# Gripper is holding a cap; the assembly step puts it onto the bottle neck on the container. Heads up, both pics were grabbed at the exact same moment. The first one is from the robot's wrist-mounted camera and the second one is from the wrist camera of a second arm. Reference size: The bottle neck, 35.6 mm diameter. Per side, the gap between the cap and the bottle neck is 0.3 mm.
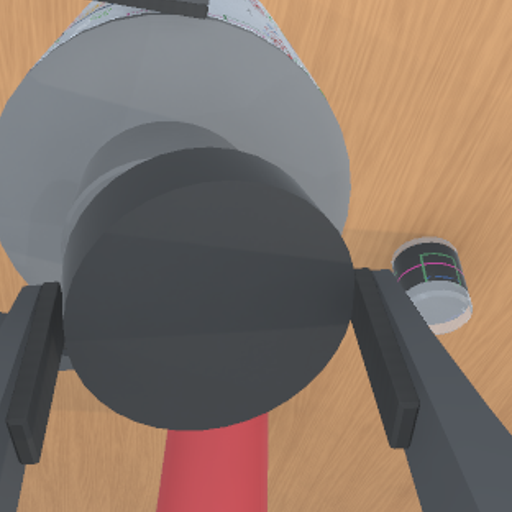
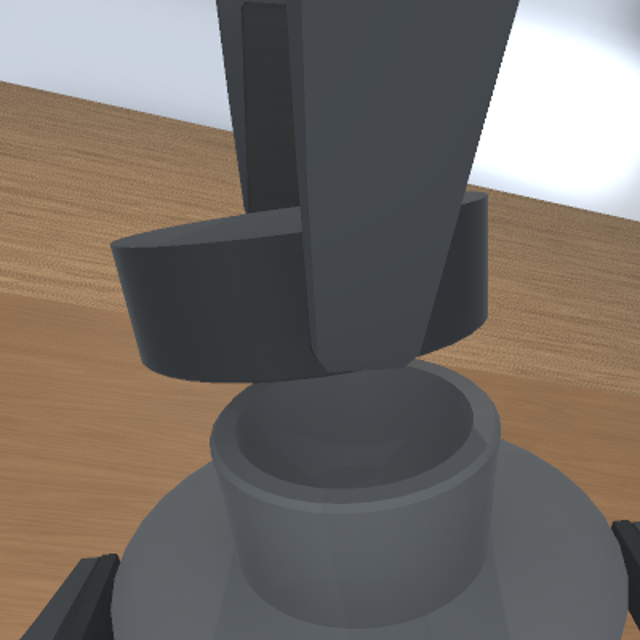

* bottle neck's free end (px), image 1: (166, 258)
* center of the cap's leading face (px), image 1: (197, 272)
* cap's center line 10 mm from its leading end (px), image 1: (211, 309)
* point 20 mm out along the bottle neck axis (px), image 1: (162, 329)
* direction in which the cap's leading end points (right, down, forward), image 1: [-0.20, -0.46, 0.87]
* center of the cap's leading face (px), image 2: (313, 328)
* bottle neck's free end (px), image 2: (352, 416)
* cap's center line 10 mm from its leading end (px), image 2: (301, 238)
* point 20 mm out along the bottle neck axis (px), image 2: (340, 248)
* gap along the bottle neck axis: 9.7 mm
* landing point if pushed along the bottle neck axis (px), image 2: (321, 400)
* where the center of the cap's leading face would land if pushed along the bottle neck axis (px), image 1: (196, 242)
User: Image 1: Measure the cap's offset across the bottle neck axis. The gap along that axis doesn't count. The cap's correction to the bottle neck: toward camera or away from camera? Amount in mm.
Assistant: Away from camera, 3.2 mm.
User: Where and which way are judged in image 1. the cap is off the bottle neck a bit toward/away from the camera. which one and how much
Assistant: toward, 3.2 mm
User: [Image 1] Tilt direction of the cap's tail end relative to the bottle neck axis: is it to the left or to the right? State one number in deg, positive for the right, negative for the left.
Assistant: 11
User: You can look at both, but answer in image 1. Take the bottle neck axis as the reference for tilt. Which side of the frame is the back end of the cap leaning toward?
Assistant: Right
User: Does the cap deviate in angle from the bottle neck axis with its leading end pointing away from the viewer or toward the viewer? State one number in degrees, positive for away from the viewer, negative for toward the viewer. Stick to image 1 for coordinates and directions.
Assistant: 1
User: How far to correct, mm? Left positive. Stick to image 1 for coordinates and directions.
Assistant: 5.0 mm
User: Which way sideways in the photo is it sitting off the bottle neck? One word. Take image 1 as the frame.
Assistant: right
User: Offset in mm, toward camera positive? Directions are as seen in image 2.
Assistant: -4.6 mm
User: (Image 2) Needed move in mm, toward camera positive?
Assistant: 4.6 mm
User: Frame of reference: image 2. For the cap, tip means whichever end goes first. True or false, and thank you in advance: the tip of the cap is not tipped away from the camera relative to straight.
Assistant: True
